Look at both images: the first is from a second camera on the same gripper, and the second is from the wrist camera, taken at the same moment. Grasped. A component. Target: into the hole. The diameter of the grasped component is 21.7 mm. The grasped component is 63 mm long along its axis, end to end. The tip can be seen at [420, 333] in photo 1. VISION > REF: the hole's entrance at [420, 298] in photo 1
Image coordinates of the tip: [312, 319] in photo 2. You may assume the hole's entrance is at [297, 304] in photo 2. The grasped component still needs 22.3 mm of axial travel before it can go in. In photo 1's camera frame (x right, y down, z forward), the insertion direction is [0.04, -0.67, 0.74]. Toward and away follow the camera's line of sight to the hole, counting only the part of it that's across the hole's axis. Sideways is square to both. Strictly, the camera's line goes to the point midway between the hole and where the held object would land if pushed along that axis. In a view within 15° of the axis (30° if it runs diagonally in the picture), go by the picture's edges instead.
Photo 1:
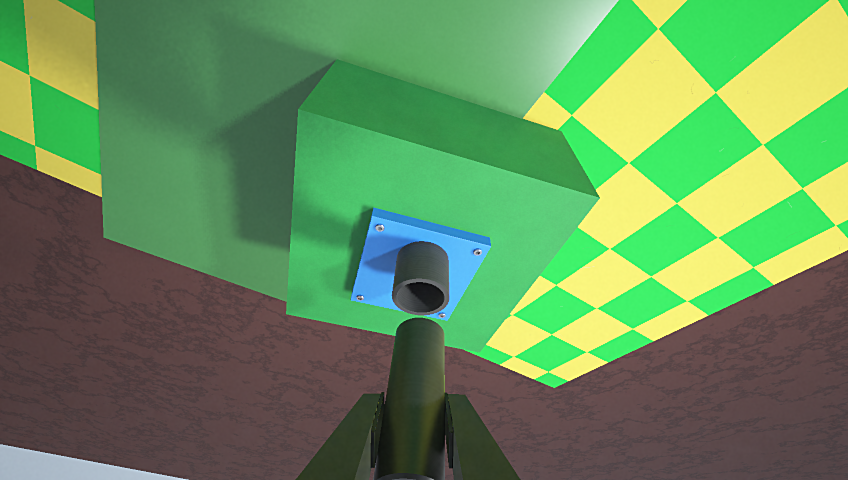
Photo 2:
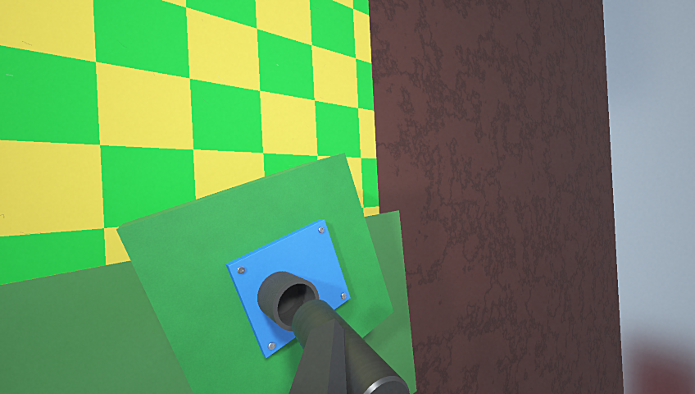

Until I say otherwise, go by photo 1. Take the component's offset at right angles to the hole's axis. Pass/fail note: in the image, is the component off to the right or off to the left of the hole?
Off to the right

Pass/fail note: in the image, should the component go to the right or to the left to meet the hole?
To the left

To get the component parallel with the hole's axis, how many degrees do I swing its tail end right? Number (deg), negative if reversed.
1

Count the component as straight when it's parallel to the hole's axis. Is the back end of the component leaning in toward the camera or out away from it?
toward

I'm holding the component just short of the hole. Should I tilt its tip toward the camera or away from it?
Toward the camera.

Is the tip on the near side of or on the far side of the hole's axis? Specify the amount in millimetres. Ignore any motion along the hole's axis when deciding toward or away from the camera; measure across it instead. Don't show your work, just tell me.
Near side, 3 mm

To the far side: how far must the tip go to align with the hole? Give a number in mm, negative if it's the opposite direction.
3
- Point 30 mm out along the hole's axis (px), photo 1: [417, 352]
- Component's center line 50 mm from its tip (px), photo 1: [411, 449]
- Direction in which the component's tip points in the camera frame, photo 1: [0.05, -0.52, 0.85]
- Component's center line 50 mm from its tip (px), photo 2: [362, 384]
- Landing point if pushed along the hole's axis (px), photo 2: [293, 307]
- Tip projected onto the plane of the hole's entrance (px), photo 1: [422, 294]
